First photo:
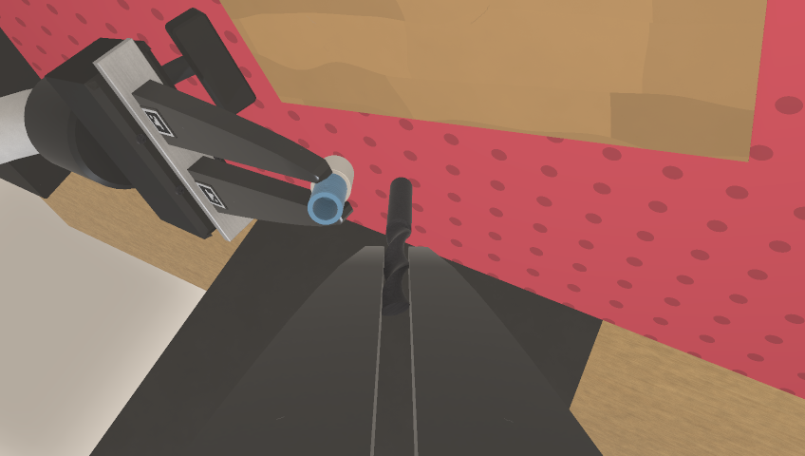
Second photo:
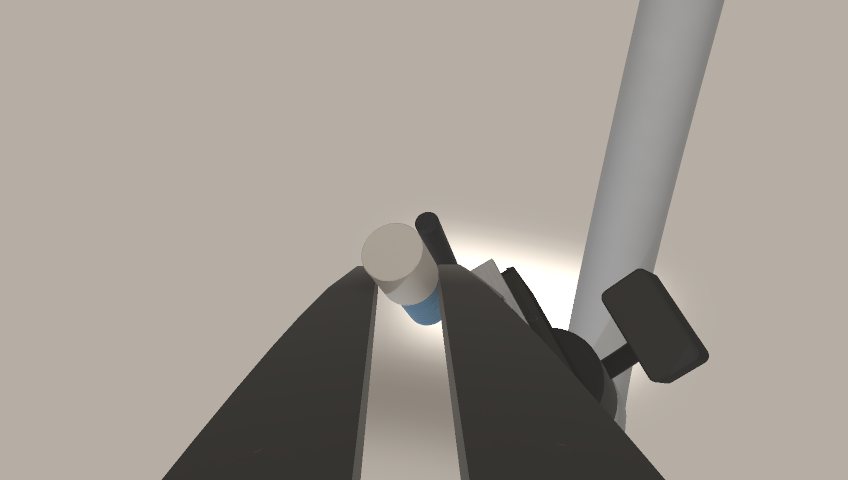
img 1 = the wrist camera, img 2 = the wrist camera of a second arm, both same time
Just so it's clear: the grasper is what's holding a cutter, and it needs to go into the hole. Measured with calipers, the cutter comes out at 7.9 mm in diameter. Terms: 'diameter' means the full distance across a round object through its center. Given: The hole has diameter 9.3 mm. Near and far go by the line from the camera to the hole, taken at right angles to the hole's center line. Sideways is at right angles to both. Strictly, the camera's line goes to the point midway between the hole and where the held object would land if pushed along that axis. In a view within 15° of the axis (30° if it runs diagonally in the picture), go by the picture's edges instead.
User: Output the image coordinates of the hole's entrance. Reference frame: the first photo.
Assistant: x=325, y=208
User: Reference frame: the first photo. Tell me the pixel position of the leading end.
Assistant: x=401, y=186
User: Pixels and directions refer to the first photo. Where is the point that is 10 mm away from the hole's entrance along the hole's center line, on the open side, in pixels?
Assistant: x=321, y=220
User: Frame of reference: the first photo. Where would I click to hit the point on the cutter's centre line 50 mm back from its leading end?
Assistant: x=397, y=255
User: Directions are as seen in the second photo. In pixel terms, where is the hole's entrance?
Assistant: x=428, y=304
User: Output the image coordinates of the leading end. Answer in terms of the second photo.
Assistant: x=426, y=221
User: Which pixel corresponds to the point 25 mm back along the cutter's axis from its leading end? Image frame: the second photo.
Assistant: x=442, y=255
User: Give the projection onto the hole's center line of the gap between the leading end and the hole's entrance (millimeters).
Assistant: 3 mm
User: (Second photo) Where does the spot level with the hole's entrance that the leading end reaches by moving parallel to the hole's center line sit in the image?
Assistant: x=423, y=216
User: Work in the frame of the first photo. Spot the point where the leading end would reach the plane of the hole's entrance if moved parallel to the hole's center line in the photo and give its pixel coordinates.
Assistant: x=401, y=183
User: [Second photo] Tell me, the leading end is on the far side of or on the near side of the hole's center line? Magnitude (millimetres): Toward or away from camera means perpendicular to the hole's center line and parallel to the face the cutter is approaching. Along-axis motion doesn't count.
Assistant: Far side, 27 mm
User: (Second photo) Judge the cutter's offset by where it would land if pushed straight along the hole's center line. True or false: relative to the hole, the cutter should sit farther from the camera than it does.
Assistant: False
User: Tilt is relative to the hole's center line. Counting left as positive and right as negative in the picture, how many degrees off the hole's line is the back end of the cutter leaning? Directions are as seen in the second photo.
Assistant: 2°
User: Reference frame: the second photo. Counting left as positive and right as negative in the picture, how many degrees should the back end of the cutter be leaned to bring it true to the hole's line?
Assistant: -2°
